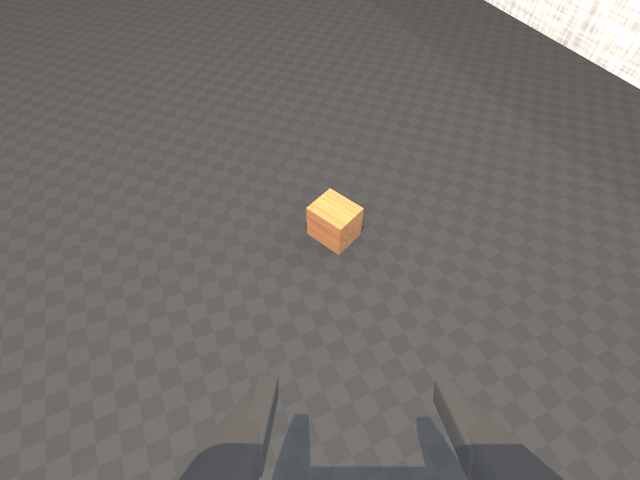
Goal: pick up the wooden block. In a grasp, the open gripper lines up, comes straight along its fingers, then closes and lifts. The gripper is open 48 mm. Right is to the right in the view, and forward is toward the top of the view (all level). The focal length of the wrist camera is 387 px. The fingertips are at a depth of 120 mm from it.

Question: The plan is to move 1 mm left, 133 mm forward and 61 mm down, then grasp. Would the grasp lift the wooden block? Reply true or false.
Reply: true

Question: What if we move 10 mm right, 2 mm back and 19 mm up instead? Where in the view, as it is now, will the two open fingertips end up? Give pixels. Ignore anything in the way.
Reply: [310, 372] and [490, 376]

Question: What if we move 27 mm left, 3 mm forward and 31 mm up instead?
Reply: [163, 336] and [352, 340]
